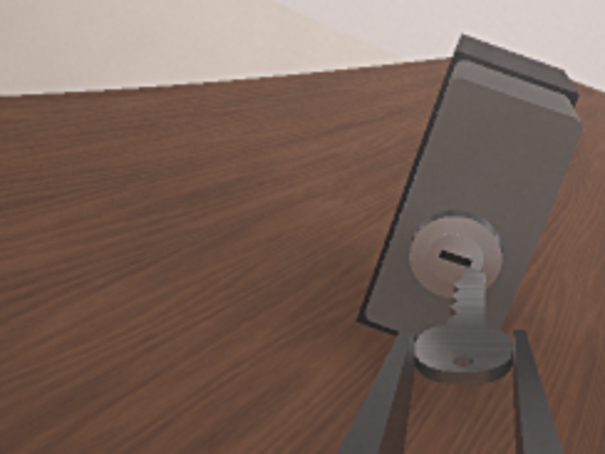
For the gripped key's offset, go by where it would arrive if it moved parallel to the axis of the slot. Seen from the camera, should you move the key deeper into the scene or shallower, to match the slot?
Shallower
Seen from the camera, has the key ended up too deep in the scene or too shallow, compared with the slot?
Too deep
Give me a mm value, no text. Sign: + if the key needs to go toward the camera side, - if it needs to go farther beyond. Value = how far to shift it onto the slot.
3.0
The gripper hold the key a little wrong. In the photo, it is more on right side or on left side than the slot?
Right side
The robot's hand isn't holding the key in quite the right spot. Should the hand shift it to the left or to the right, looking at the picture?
It should shift it to the left.
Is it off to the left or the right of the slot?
right
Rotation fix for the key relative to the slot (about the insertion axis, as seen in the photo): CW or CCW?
CW
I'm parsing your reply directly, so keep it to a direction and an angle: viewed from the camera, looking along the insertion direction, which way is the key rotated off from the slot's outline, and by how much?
counterclockwise 20°
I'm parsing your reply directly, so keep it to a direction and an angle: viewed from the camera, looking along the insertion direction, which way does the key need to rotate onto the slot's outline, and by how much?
clockwise 20°
